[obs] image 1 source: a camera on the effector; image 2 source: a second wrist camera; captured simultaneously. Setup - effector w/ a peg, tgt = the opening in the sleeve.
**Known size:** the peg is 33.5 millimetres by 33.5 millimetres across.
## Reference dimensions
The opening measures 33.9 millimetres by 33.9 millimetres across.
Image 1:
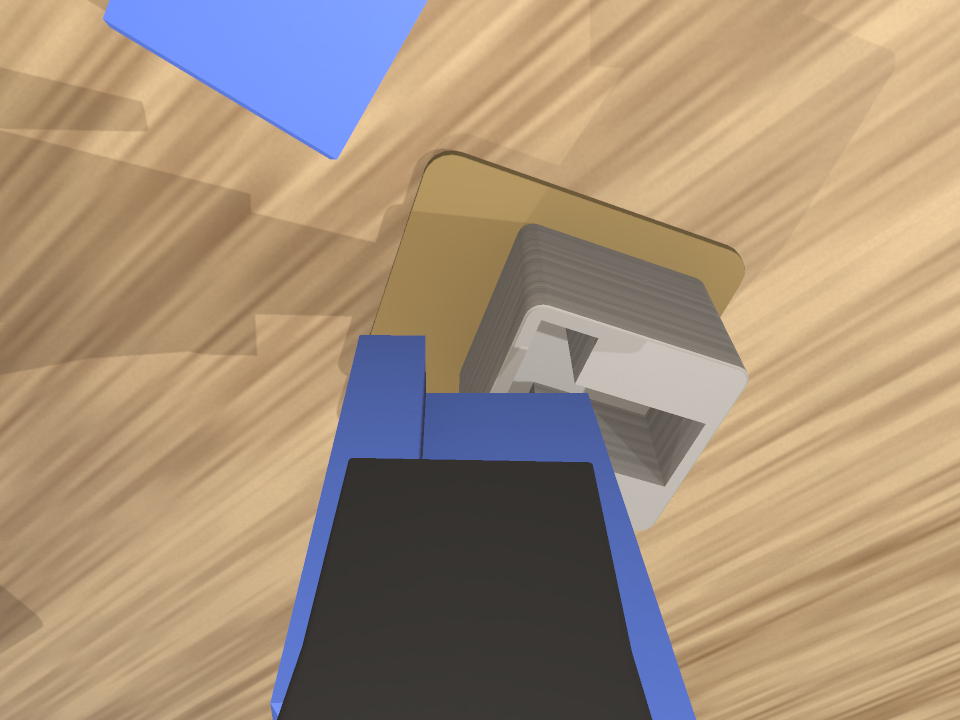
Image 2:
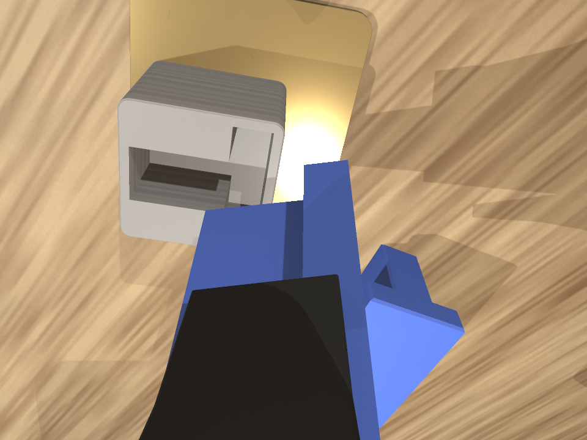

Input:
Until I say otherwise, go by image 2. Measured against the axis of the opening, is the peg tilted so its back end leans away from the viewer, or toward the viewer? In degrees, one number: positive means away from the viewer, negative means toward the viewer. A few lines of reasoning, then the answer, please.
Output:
Tip at x=282, y=224
10 mm back along its center line: x=280, y=254
If it were straight, that would be at x=281, y=249
The difference has a component of 4.7 px away from the viewer
At about 3.64 px/mm, that's 4.7 / 3.64 = 1.3 mm
Its back end leans asin(1.3 / 10) = 7° that way, so its tip points toward the viewer
=> 7

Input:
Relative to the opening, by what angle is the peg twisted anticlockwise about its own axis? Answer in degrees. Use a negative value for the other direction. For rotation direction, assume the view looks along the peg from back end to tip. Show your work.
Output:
Across its tip, its midline runs from x=217, y=231 to x=349, y=217
Matched to the opening, that would run from x=215, y=214 to x=347, y=234
So it's rolled about 19° anticlockwise
=> 19
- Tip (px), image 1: x=474, y=432
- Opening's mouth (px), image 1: x=595, y=430
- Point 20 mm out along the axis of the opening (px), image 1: x=611, y=512
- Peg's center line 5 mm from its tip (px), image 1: x=475, y=450
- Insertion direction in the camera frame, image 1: [0.01, -0.55, 0.84]
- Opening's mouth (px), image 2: x=197, y=184
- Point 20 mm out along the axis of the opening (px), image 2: x=182, y=229
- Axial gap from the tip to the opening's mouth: 11.3 mm
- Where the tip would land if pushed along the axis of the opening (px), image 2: x=283, y=200
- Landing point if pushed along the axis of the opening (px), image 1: x=475, y=390
